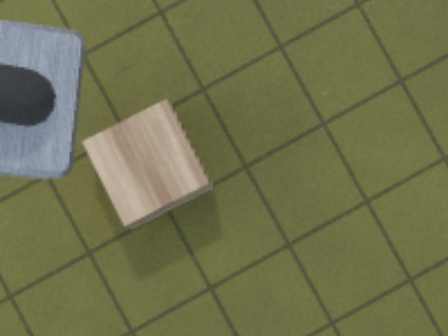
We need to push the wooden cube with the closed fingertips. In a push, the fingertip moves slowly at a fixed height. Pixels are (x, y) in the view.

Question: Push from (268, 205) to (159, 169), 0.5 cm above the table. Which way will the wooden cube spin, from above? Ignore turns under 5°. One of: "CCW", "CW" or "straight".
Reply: straight
